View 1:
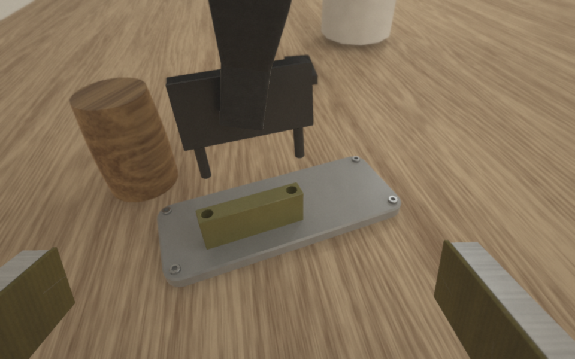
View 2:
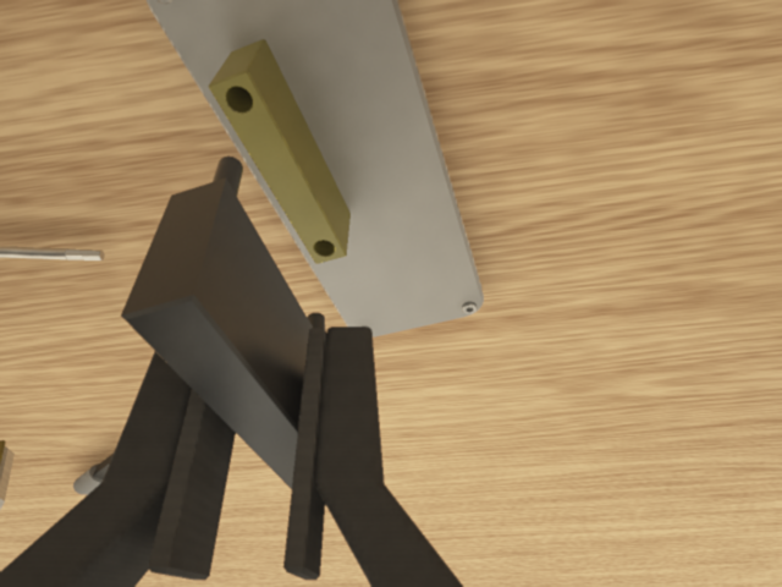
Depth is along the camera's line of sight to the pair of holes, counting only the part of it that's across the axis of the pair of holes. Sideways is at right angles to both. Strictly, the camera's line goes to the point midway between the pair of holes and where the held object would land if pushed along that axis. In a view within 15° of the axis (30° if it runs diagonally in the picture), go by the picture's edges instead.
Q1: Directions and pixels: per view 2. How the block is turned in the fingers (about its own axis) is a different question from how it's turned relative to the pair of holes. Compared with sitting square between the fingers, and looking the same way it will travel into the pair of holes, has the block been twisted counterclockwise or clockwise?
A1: counterclockwise
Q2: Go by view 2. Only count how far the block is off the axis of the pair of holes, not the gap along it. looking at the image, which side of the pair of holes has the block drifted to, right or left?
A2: right
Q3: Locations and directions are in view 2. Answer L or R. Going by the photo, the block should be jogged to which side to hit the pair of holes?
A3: L
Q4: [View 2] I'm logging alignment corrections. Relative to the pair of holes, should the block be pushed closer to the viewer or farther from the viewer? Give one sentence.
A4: It should be pushed closer to the viewer.
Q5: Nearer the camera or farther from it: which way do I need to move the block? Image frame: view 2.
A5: Nearer the camera.
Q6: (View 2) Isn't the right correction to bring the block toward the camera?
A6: Yes
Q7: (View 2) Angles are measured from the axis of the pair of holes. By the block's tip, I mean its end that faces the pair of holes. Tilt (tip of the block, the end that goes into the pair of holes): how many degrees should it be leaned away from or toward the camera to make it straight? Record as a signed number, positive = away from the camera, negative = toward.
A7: -4°
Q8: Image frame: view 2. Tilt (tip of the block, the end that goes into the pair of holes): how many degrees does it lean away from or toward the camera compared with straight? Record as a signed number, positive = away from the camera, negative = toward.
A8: 4°
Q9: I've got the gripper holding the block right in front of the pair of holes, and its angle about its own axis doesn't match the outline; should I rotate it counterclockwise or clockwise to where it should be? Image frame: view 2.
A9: Rotate it 4° counterclockwise.
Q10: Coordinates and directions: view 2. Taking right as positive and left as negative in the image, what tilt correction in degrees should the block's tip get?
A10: 5°
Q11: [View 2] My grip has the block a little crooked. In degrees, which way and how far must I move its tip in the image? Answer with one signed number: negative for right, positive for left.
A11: -5°
